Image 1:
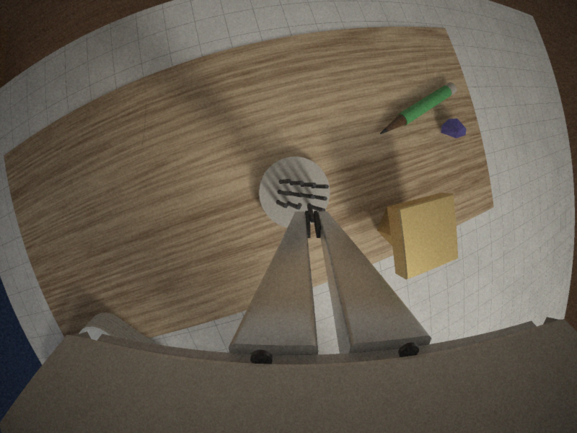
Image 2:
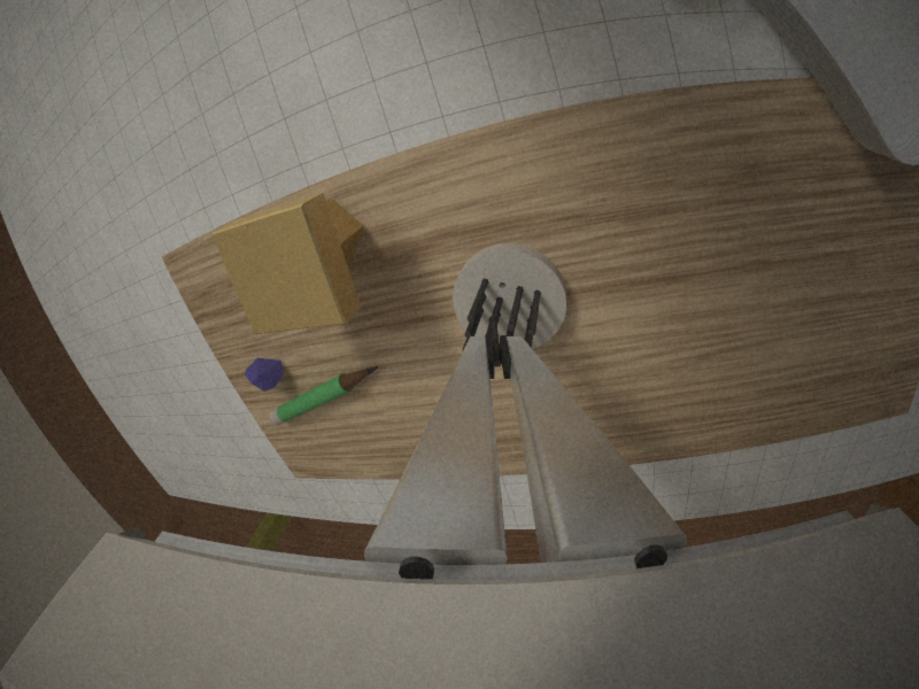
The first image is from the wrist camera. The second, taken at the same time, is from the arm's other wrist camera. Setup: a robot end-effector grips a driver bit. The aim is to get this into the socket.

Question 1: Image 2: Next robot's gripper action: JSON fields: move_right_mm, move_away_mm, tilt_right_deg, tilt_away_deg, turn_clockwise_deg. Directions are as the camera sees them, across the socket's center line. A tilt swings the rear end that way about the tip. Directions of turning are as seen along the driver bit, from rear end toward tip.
{"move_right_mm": 0.0, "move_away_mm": -2.2, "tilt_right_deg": -9, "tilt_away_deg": 10, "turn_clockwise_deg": 9}
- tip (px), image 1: (309, 205)
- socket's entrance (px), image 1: (299, 204)
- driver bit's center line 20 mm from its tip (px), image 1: (310, 211)
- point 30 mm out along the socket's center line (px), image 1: (308, 207)
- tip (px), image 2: (492, 318)
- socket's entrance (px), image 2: (502, 285)
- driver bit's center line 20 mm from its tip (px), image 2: (494, 337)
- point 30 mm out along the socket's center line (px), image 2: (493, 314)
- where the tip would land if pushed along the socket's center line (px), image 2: (501, 289)
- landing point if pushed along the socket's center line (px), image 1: (300, 202)

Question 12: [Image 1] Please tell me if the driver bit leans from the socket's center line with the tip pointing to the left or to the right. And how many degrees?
11.1° right

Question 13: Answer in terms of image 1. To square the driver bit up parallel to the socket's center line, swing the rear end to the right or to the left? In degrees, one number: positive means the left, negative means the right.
-11.1
